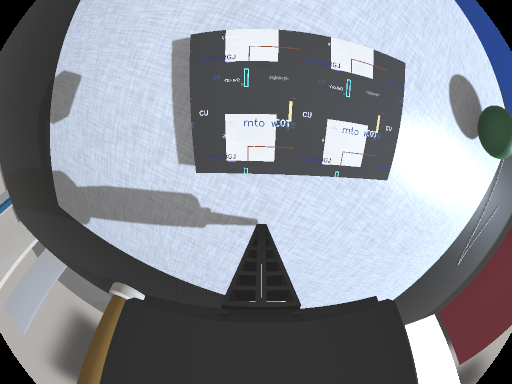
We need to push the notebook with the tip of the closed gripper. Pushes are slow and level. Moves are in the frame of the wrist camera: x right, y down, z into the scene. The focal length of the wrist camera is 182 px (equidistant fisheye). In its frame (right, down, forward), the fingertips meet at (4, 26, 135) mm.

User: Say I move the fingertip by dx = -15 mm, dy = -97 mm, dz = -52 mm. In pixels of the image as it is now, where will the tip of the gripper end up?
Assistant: (236, 64)

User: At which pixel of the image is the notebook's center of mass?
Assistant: (307, 104)

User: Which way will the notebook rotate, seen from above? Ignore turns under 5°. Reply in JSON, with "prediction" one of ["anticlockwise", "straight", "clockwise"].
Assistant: {"prediction": "clockwise"}
